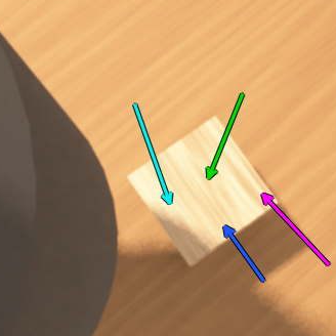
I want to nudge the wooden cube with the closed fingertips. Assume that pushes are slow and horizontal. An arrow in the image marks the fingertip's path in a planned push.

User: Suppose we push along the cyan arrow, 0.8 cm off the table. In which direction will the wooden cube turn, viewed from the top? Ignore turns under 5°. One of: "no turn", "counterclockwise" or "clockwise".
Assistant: counterclockwise
